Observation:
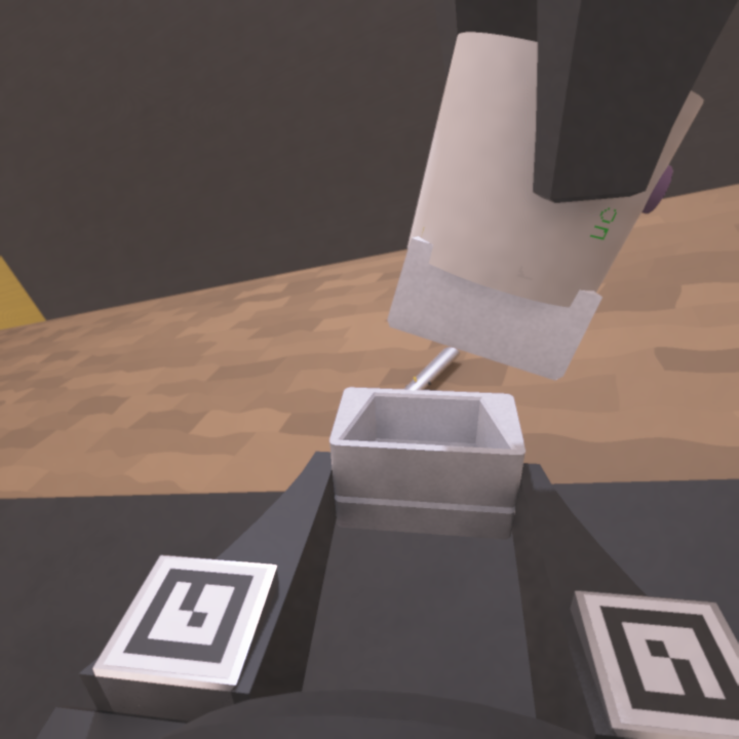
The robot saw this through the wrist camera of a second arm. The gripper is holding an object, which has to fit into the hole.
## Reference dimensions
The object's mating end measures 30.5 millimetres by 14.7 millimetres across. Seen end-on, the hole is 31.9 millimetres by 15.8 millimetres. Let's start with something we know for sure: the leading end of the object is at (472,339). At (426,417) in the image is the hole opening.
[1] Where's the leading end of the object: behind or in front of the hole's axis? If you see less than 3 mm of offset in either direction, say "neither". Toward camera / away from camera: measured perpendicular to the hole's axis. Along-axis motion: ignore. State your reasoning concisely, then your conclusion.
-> Leading end at (472,339), hole at (426,417)
Gap along the axis ≈ 18.3 mm
Pushed straight in, it lands at (464,420)
Its miss has a component of 0.1 px toward the viewer
Scale that way ≈ 2.96 px/mm
Offset = 0.1 / 2.96 = 0.0 mm
So: neither

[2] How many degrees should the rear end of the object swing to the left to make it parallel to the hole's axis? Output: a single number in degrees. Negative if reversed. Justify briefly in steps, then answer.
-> Leading end at (472,339)
20 mm back along its center line: (514,230)
If it were straight, that would be at (481,228)
The difference has a component of 33.9 px to the right
At about 6.35 px/mm, that's 33.9 / 6.35 = 5.3 mm
Its rear end leans asin(5.3 / 20) = 15° that way, so its leading end points to the left
So: 15

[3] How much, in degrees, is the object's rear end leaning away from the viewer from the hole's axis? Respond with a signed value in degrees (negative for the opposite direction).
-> 7

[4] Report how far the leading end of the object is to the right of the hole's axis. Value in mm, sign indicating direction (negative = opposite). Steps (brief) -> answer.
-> Leading end at (472,339), hole at (426,417)
Gap along the axis ≈ 18.3 mm
Pushed straight in, it lands at (464,420)
Its miss has a component of 38.8 px to the right
Scale that way ≈ 5.04 px/mm
Offset = 38.8 / 5.04 = 7.7 mm
So: 7.7

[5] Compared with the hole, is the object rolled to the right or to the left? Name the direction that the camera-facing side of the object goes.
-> left

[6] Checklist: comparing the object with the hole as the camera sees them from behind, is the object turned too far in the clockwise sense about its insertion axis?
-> Yes

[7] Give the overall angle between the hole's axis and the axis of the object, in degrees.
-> 17°
